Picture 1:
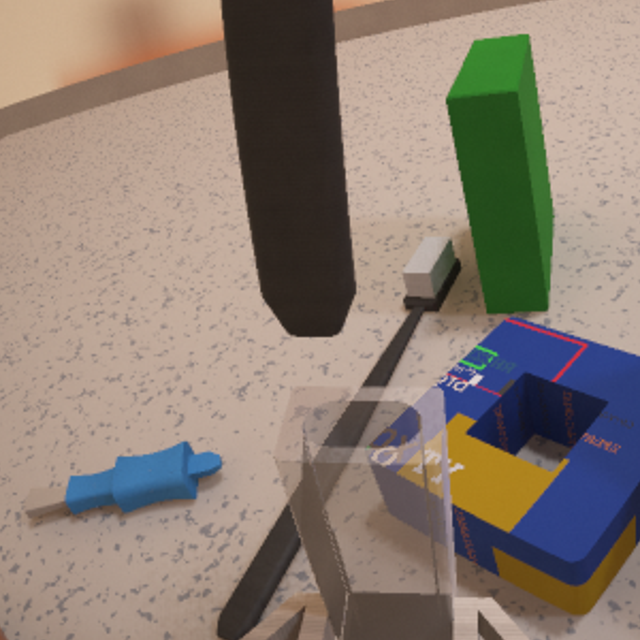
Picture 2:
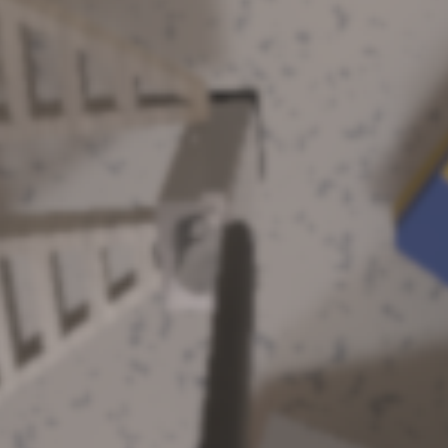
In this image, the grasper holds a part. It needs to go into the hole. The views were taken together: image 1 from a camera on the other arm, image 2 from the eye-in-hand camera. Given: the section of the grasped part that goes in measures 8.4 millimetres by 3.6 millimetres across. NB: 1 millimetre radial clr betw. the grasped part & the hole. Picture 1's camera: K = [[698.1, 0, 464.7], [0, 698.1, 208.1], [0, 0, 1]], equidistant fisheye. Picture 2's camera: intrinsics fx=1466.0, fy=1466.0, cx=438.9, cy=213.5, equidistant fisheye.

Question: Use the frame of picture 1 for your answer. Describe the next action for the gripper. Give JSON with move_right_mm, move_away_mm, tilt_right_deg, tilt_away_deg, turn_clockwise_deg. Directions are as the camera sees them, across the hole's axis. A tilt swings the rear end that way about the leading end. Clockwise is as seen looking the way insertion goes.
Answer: {"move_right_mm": 2.6, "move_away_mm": -7.0, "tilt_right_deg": -2, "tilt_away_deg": -3, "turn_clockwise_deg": 1}
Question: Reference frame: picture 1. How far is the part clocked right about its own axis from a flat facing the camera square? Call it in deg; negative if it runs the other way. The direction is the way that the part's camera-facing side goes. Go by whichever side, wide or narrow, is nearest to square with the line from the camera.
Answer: -15.1
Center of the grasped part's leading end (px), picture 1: [314, 329]
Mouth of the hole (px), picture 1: [361, 423]
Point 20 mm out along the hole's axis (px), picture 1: [329, 220]
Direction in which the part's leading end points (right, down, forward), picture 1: [0.01, 0.90, 0.43]
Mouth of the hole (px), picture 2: [197, 255]
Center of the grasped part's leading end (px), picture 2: [240, 239]
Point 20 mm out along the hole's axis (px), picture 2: [176, 334]
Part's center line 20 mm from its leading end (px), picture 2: [233, 322]
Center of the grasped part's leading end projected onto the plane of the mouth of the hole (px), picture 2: [244, 220]
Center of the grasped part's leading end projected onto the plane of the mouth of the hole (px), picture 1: [323, 376]
